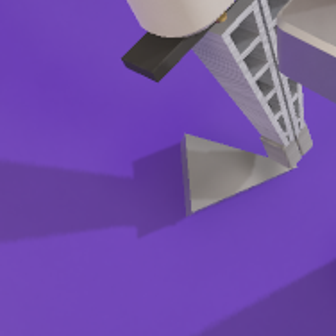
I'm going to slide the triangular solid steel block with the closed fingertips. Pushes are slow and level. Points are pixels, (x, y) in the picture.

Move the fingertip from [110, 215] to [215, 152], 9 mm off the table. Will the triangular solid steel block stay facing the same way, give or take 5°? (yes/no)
no
